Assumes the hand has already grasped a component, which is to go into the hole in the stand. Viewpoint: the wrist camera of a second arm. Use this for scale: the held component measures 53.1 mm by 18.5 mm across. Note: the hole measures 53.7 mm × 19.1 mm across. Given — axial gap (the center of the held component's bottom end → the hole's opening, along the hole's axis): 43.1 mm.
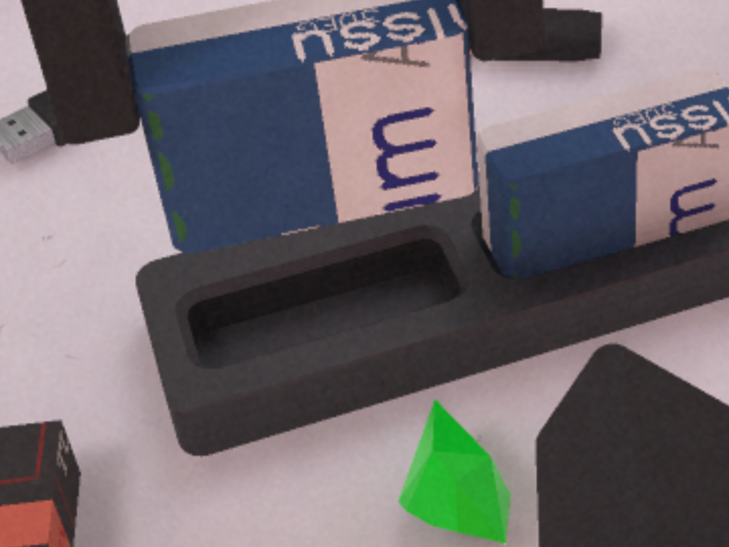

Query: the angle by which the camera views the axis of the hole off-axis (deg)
45

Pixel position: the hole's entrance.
(323,294)

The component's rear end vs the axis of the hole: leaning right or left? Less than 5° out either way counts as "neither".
neither

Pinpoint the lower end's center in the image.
(322,192)

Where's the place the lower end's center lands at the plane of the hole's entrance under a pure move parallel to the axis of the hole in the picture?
(348,357)

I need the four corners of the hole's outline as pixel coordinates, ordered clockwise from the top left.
(181,298), (435,227), (465,289), (201,365)

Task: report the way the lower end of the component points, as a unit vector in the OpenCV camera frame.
[0.05, 0.74, 0.67]

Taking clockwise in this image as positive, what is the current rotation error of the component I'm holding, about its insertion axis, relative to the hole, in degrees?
+5°

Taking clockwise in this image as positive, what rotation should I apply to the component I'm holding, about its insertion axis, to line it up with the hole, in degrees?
-5°

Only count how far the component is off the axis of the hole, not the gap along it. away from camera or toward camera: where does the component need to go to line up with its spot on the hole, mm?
away from camera, 18.1 mm

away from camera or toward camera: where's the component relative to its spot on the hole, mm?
toward camera, 18.1 mm

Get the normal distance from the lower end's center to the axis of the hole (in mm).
18.3

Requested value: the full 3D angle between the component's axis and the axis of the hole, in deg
0
